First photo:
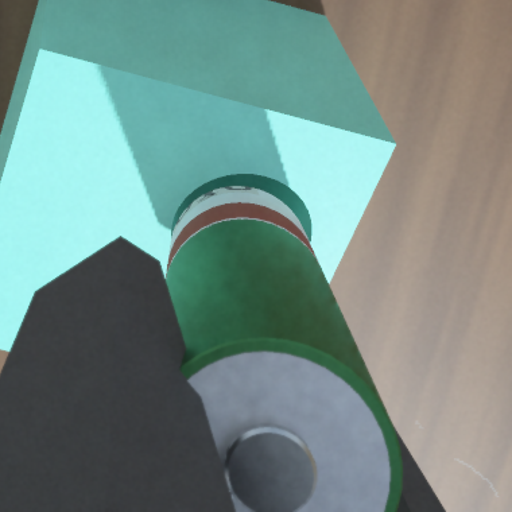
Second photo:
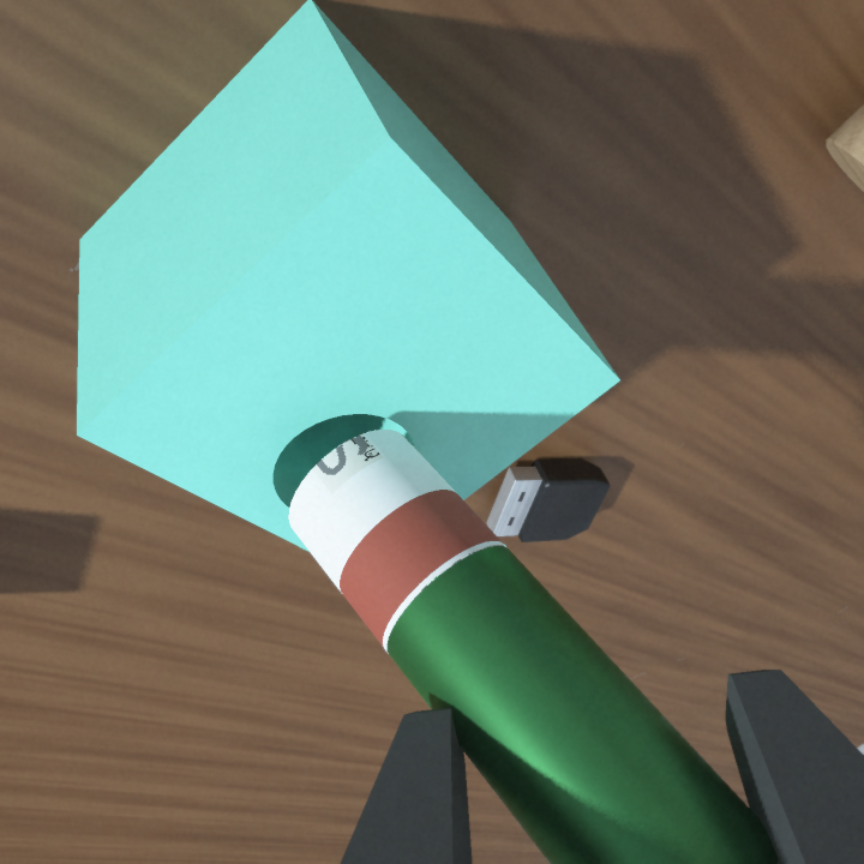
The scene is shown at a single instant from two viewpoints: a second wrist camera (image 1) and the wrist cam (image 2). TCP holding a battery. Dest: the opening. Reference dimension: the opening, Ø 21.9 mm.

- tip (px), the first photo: [238, 253]
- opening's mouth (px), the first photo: [241, 233]
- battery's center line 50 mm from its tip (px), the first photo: [256, 375]
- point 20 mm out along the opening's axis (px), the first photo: [260, 319]
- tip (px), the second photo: [349, 483]
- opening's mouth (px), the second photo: [346, 469]
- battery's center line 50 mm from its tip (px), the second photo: [587, 763]
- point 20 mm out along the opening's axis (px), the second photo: [377, 572]
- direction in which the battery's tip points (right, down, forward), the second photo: [-0.61, -0.64, 0.48]
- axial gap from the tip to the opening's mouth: 4.0 mm
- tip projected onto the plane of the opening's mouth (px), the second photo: [343, 464]
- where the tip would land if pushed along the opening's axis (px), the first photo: [235, 238]

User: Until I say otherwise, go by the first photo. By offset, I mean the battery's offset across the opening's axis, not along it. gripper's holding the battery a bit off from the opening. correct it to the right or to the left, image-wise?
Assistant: to the right

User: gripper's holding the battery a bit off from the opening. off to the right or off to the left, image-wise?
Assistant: to the left

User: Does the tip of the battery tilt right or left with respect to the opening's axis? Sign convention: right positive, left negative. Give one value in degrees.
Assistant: 1

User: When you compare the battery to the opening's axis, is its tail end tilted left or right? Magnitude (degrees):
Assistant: left, 1°

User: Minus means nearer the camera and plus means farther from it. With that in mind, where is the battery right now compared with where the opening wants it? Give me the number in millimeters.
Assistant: +0.7 mm

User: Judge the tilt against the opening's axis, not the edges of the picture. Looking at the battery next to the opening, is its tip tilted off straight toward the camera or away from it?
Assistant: Its tip is tilted off away from the camera.

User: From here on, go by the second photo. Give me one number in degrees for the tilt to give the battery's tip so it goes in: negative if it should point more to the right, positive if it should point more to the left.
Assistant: -20°

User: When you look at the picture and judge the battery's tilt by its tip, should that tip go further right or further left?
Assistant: The tip should go further right.
